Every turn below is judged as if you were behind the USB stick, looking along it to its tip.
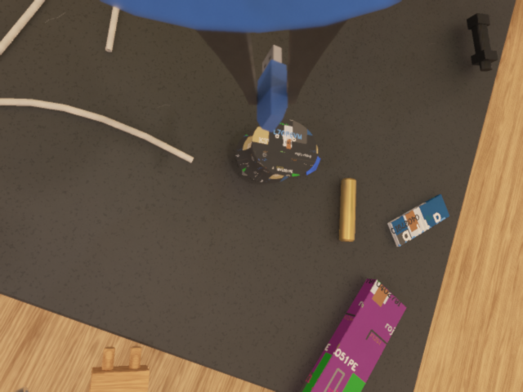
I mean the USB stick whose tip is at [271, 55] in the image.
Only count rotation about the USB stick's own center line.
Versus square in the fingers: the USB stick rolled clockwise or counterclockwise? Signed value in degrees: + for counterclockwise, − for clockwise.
-28
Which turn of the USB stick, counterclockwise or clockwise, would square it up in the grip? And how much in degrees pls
28 degrees counterclockwise
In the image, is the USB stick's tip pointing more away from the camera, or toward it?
away
